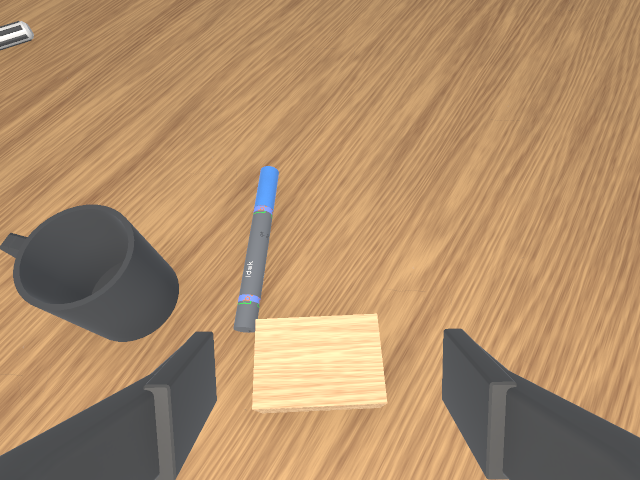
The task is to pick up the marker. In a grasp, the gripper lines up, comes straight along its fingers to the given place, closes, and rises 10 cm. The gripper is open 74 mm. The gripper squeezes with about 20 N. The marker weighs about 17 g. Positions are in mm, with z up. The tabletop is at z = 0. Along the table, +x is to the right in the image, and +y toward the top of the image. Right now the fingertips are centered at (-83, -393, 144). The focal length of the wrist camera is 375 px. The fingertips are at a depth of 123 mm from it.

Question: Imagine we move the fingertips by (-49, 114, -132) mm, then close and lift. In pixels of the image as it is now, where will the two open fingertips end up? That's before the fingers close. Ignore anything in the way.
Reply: (217, 243) and (311, 242)

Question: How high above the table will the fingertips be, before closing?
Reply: 12 mm

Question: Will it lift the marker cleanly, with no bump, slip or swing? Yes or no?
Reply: Yes
